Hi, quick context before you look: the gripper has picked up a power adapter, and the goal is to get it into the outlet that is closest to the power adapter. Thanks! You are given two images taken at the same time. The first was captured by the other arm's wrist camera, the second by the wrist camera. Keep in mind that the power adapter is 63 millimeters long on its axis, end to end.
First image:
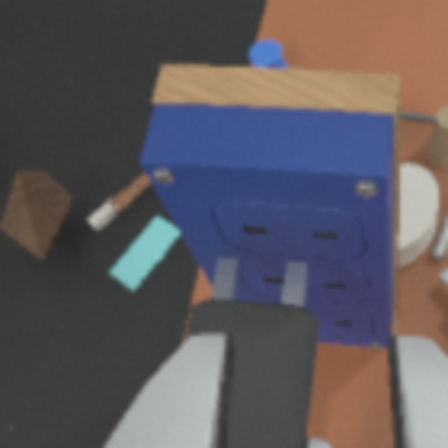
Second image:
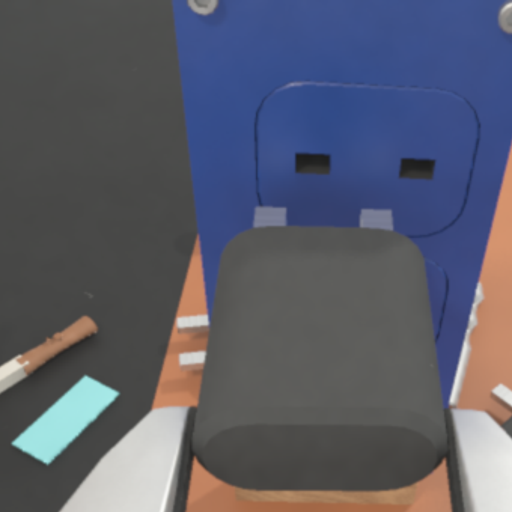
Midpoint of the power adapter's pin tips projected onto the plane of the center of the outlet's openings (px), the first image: (267, 241)
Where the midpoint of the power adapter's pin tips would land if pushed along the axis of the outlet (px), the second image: (324, 195)
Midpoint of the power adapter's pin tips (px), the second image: (323, 215)
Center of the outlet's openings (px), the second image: (365, 166)
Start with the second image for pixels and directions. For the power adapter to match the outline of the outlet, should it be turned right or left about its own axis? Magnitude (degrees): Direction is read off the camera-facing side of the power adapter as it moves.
Right, 1.3 deg
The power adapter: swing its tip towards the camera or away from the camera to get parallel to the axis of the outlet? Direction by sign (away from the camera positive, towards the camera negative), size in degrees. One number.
-1.1
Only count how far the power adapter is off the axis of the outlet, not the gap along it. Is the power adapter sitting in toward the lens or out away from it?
out
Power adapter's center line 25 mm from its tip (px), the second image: (322, 293)
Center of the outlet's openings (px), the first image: (290, 232)
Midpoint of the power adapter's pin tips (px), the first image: (263, 262)
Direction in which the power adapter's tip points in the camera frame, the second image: [-0.03, -0.73, 0.69]
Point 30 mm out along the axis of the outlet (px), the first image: (276, 326)
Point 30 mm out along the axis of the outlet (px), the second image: (368, 258)
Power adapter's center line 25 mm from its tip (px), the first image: (251, 338)
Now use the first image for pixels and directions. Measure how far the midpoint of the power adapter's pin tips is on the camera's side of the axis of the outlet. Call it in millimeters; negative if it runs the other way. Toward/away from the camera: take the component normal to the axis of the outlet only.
-9
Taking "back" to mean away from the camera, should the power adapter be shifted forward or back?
forward
